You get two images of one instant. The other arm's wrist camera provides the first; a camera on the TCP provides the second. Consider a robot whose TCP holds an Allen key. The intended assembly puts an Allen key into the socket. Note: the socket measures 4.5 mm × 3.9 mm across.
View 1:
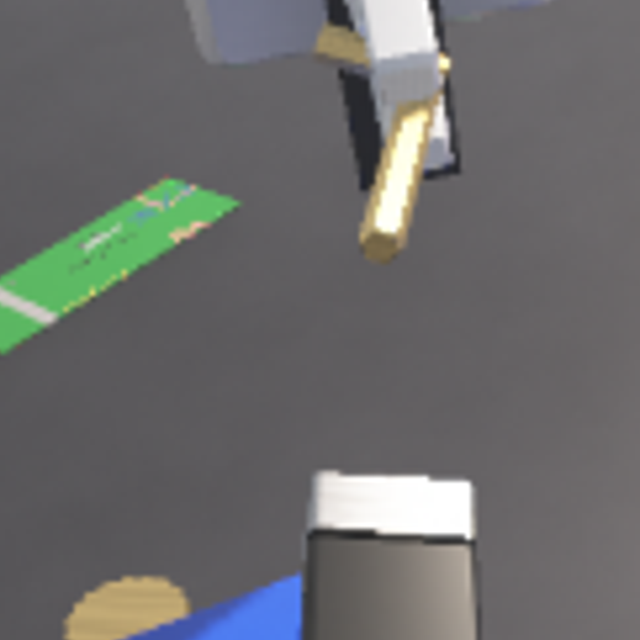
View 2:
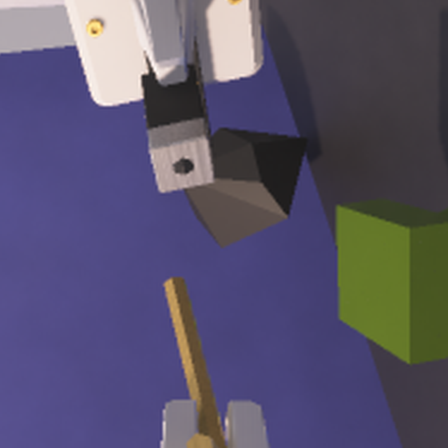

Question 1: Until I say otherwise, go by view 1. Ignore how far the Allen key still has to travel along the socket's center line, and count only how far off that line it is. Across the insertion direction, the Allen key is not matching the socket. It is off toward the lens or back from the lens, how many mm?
Toward the lens, 5 mm.
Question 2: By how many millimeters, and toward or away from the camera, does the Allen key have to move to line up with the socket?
5 mm away from the camera.
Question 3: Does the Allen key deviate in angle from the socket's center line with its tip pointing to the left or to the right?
left
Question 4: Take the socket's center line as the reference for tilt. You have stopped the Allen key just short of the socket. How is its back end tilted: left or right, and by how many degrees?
Right, 8°
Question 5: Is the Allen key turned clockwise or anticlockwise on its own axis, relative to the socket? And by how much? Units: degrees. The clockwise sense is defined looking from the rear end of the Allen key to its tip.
Can't tell exactly from this view: probably between 4° clockwise and 25° anticlockwise. A closer look or another angle would help.
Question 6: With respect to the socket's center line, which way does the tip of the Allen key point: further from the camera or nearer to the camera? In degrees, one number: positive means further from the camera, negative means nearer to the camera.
-6
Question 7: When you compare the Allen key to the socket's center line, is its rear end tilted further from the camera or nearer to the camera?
further
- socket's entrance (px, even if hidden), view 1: (385, 525)
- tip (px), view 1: (379, 247)
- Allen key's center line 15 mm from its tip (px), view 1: (403, 159)
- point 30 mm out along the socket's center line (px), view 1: (383, 273)
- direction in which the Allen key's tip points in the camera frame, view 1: [-0.23, 0.65, -0.73]
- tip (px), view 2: (174, 281)
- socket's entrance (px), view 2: (183, 166)
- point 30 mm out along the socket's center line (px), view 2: (203, 288)
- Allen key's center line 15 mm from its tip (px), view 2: (194, 361)
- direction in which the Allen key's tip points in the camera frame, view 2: [-0.17, -0.85, 0.49]
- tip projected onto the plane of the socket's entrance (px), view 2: (159, 168)
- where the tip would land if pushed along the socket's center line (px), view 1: (381, 484)
